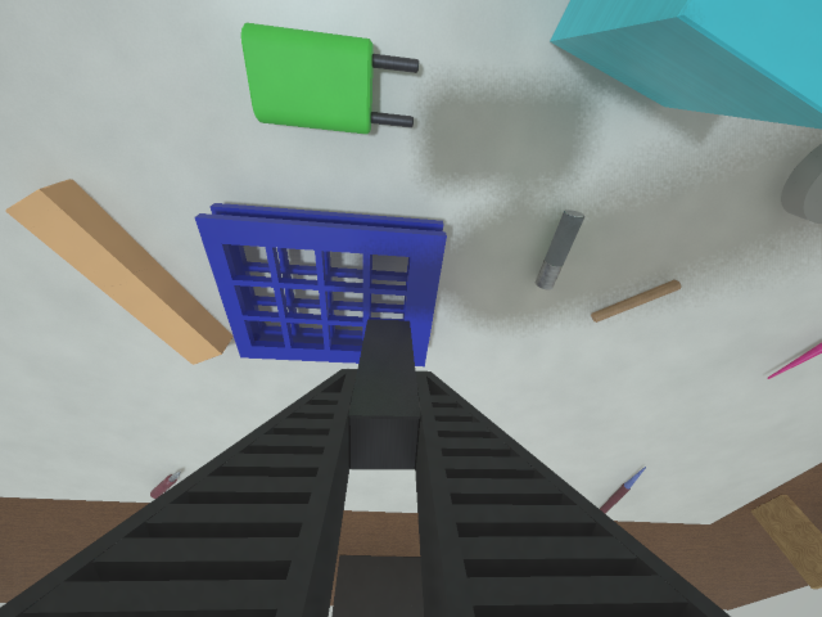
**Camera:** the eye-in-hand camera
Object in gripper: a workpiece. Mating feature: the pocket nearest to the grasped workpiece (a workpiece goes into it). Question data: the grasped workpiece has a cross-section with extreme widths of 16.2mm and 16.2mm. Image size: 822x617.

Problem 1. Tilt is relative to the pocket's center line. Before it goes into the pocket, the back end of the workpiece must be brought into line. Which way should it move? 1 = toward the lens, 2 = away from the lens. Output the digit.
2
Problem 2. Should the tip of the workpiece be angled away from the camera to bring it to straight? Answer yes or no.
no
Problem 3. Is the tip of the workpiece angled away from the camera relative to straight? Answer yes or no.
yes
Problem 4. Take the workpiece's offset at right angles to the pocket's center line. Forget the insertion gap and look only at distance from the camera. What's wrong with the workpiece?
Too far from the camera.
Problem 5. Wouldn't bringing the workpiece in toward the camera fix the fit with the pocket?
Yes
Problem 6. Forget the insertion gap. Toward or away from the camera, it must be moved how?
Toward the camera
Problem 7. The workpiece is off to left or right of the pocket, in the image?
Right
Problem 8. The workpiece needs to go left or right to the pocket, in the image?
Left
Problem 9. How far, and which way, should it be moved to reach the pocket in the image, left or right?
1.1 mm left
